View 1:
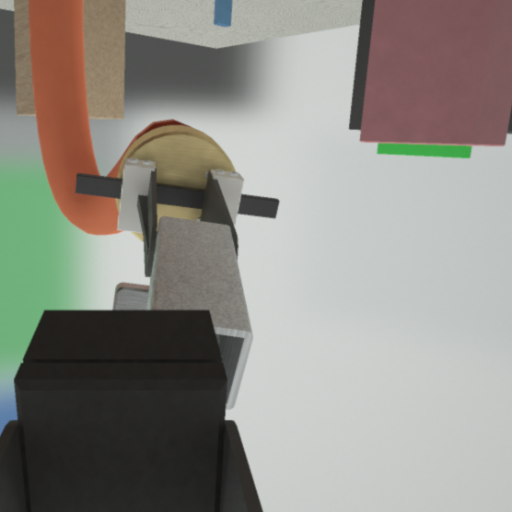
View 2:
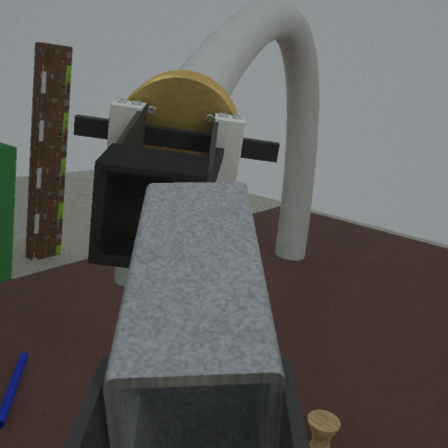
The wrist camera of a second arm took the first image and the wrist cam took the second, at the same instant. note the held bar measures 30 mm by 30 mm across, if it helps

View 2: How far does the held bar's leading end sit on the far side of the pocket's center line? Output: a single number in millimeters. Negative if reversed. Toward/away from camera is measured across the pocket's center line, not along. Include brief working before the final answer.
Tip at [197, 226], pocket at [146, 221]
Gap along the axis ≈ 20.8 mm
Pushed straight in, it lands at [200, 202]
Its miss has a component of 31.9 px towards the camera
Scale that way ≈ 2.65 px/mm
Offset = 31.9 / 2.65 = 12.0 mm
So: -12.0
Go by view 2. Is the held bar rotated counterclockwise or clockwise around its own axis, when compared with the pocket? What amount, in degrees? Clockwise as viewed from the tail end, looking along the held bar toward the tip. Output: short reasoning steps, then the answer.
Across its tip, its midline runs from [148, 226] to [246, 225]
Matched to the pocket, that would run from [148, 221] to [245, 230]
So it's rolled about 8° counterclockwise
So: 8° counterclockwise
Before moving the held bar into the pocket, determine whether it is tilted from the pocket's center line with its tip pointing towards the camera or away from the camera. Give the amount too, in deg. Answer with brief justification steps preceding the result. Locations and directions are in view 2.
If it were straight, the held bar would be seen about 23° from end-on
It's seen about 31° from end-on
Its tail end leans 31 - 23 = 8° away from the camera, so its tip points towards the camera
So: 8° towards
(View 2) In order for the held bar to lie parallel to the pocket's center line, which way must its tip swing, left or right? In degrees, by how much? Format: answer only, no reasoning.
5° right
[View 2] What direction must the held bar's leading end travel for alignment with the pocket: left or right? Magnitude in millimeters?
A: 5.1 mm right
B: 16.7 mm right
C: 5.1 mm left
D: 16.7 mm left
D
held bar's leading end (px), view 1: [192, 366]
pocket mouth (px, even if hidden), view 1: [127, 379]
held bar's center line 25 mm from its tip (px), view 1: [191, 316]
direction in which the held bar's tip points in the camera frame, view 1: [-0.06, 0.43, -0.90]
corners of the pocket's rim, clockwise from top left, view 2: [104, 173], [195, 185], [184, 266], [98, 255]
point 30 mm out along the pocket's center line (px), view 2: [130, 261]
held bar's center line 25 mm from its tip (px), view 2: [197, 275]
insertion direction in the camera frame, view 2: [-0.03, -0.28, 0.96]
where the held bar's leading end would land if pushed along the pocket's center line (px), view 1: [200, 413]
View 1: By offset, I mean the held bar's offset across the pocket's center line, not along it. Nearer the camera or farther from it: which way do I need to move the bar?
Nearer the camera.
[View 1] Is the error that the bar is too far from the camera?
Yes
